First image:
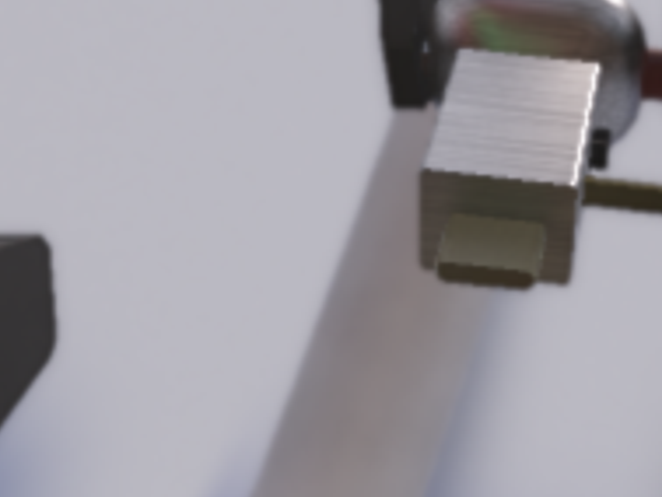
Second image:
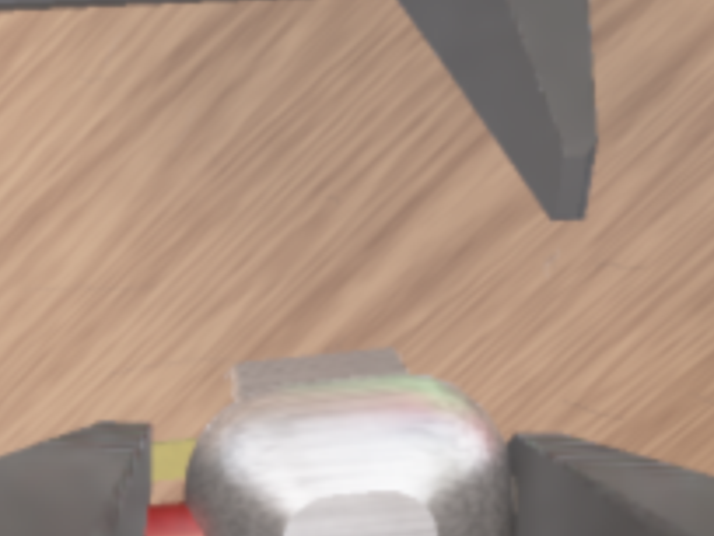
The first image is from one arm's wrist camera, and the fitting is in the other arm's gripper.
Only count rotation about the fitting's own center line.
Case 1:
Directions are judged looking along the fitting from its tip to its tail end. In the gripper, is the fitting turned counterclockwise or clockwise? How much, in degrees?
clockwise, 7 deg

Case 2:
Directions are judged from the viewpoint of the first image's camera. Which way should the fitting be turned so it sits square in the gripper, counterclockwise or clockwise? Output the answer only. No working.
counterclockwise
